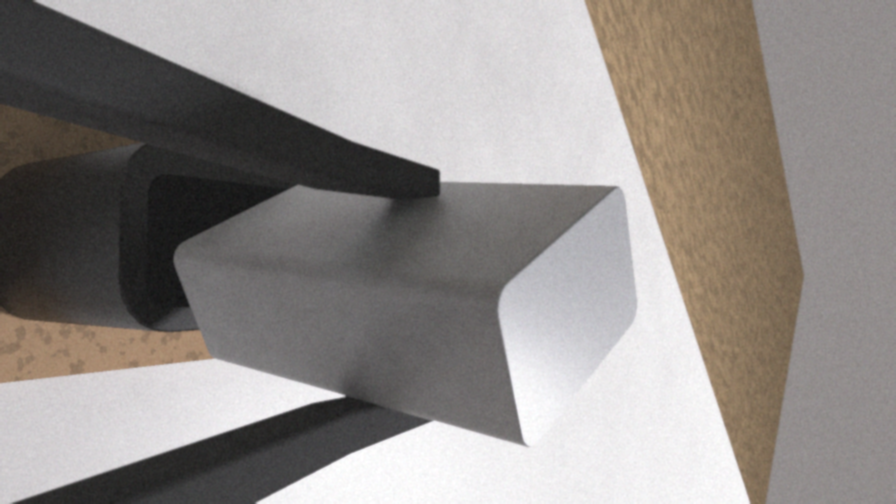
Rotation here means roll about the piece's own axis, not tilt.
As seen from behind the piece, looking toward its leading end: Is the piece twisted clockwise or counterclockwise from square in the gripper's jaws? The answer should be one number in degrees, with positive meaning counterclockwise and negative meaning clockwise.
+26.6

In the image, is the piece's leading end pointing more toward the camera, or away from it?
Away

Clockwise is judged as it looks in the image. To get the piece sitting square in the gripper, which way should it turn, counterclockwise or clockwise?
Clockwise
